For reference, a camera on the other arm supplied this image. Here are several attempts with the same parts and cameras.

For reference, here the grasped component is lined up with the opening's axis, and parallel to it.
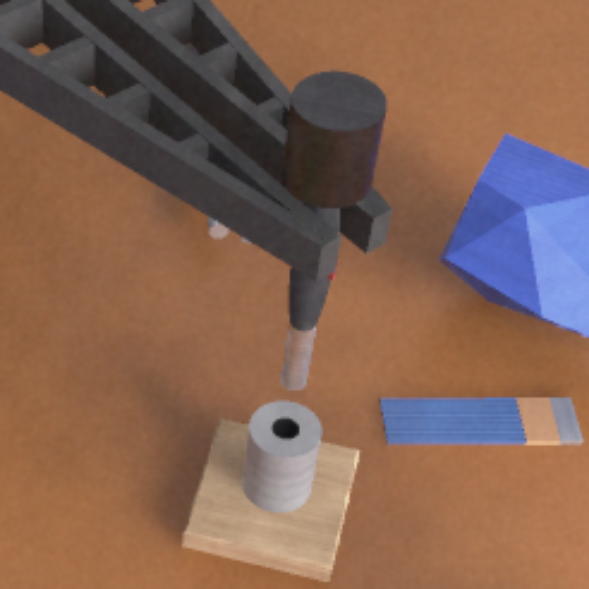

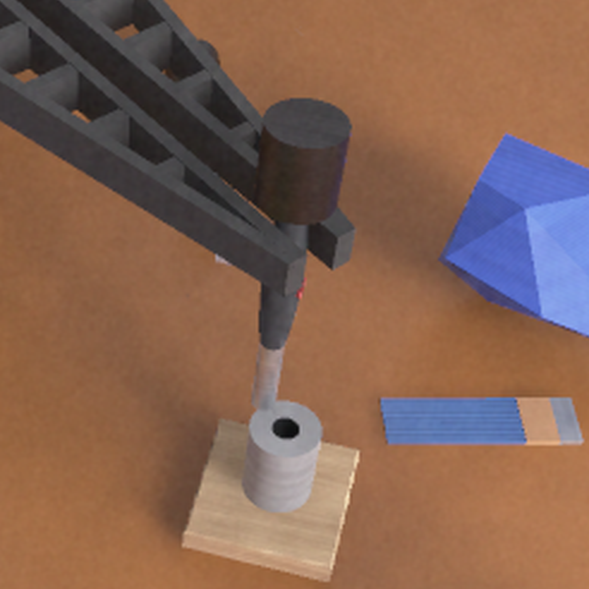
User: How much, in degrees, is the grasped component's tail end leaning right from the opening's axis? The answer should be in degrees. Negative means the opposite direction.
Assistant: 1
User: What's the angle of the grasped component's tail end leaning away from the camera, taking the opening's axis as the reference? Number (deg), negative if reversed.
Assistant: 5
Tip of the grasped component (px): (262, 402)

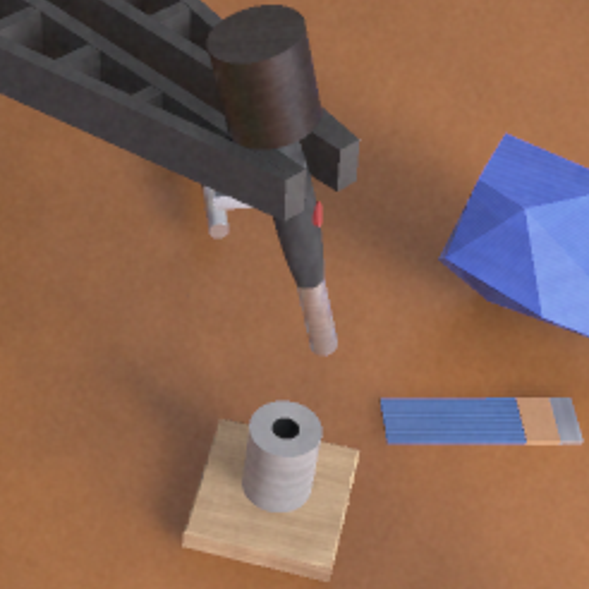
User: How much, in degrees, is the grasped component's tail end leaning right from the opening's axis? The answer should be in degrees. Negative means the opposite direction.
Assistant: -16
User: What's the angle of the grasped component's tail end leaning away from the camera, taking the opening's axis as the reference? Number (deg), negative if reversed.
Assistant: 0
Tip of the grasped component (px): (324, 346)

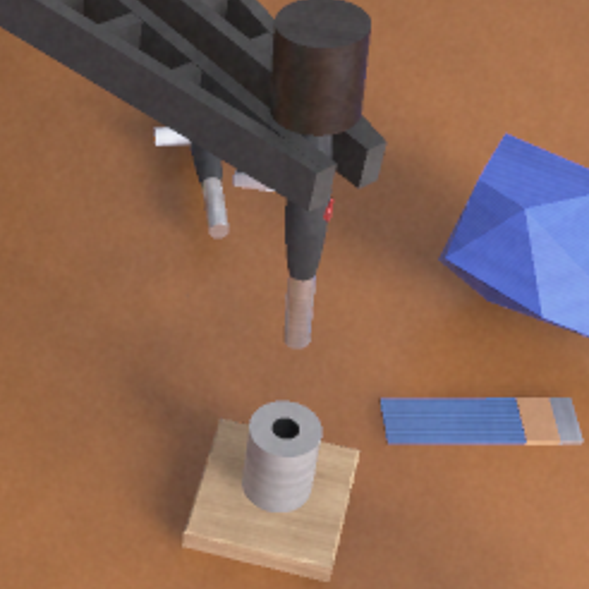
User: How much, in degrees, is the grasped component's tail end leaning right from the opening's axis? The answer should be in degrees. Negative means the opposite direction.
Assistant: -3
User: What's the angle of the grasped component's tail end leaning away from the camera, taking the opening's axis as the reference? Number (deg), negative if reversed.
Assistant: 4
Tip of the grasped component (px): (296, 340)

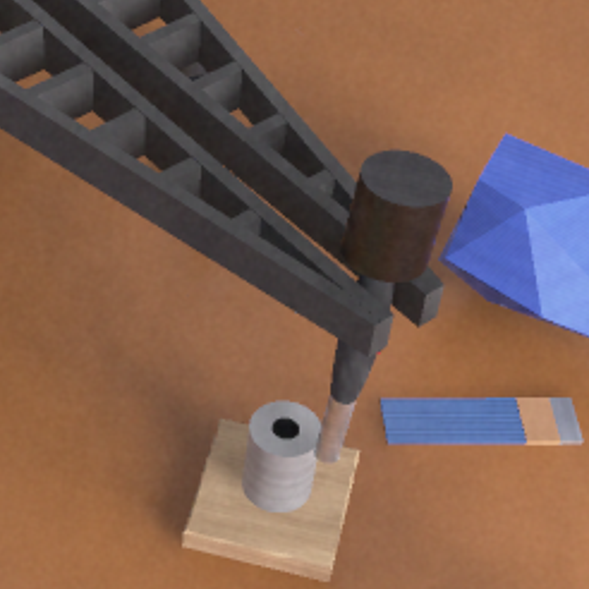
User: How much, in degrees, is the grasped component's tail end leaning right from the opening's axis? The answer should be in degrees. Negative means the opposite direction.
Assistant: 3
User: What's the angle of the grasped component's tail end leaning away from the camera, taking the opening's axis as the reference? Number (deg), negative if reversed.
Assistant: 5
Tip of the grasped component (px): (326, 454)
